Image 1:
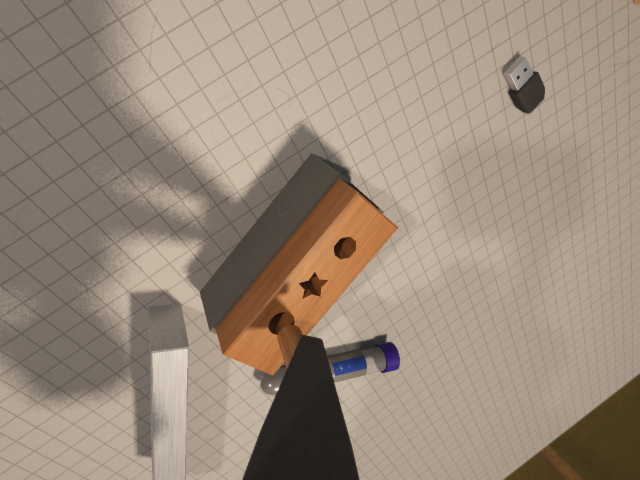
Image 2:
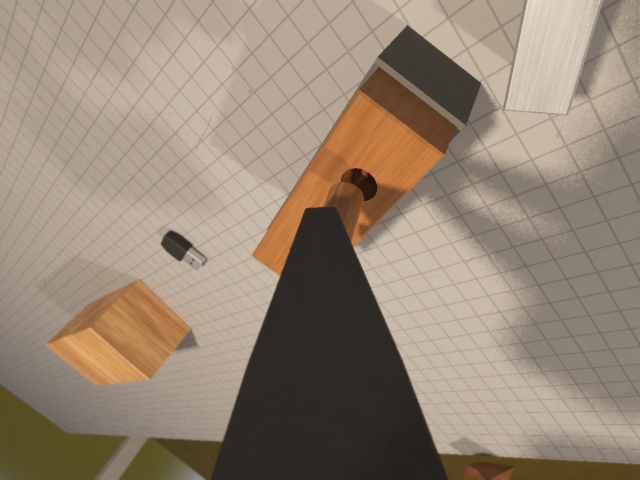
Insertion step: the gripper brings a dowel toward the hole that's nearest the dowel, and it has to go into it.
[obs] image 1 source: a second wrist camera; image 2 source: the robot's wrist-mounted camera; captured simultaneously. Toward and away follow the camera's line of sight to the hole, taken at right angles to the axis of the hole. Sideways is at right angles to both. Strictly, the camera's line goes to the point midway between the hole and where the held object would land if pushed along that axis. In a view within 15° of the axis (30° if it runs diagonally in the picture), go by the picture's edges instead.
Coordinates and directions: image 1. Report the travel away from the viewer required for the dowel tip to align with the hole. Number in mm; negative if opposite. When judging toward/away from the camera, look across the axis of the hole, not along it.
-1
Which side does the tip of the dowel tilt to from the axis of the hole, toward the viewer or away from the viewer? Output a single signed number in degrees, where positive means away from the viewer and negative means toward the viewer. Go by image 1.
9
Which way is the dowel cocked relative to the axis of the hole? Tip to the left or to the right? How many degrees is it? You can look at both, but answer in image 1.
right, 4 degrees
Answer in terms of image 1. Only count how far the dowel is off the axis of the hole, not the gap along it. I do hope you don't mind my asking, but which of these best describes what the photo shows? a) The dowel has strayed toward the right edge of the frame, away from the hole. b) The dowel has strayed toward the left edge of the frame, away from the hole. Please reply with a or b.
a
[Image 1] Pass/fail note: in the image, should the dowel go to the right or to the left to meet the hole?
To the left
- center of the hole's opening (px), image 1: (281, 323)
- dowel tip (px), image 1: (289, 336)
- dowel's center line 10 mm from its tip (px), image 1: (295, 350)
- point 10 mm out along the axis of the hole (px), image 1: (289, 338)
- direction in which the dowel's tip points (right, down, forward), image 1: [-0.26, -0.33, 0.91]
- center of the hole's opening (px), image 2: (358, 185)
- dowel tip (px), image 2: (346, 196)
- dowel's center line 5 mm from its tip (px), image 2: (342, 208)
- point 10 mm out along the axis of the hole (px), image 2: (346, 204)
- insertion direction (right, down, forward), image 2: [0.40, -0.62, 0.68]
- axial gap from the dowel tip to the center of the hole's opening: 8 mm
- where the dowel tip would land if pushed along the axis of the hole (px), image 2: (355, 182)
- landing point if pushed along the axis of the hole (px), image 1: (284, 324)
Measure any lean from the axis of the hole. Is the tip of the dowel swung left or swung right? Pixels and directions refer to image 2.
It's swung left.
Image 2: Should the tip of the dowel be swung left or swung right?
It should be swung right.
